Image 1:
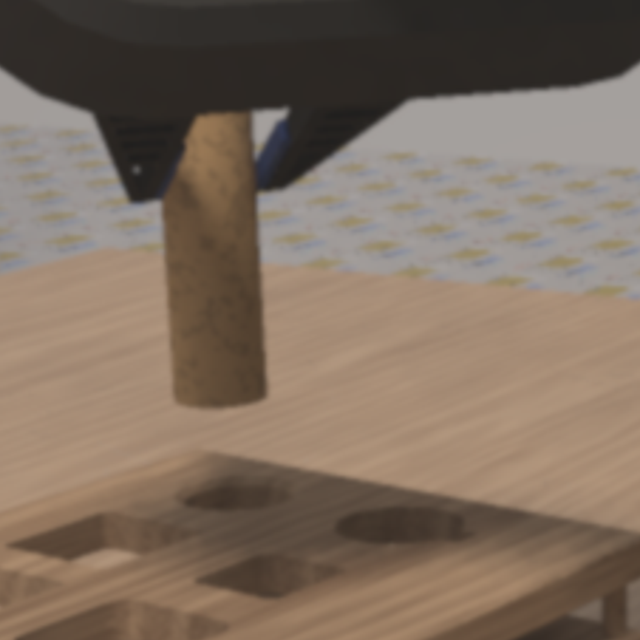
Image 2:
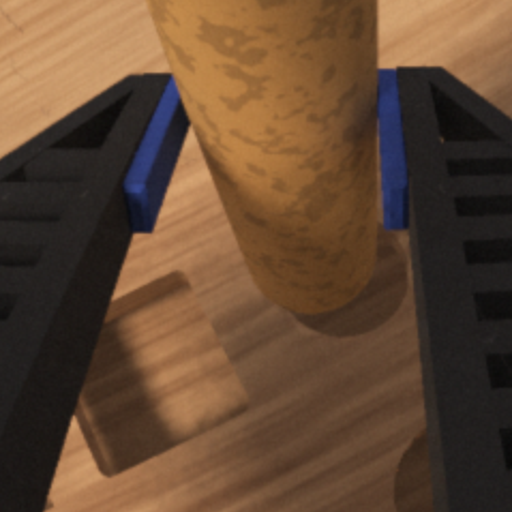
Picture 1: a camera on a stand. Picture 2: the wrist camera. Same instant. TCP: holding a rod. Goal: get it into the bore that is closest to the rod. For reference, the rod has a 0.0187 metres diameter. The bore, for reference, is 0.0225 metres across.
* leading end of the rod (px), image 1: (220, 397)
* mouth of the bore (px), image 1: (238, 492)
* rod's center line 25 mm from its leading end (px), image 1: (213, 274)
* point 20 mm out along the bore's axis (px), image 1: (232, 398)
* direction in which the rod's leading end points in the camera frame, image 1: [0.01, 0.96, 0.28]
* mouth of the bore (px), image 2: (342, 270)
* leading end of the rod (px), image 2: (311, 251)
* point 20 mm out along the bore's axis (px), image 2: (338, 226)
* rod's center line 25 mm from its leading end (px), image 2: (297, 177)
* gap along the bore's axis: 21.6 mm
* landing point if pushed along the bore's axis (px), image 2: (319, 295)
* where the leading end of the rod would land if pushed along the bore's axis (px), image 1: (227, 500)
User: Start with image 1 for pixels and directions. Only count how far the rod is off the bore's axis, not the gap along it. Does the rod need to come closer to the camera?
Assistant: No.
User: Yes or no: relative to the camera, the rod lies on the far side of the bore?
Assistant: No
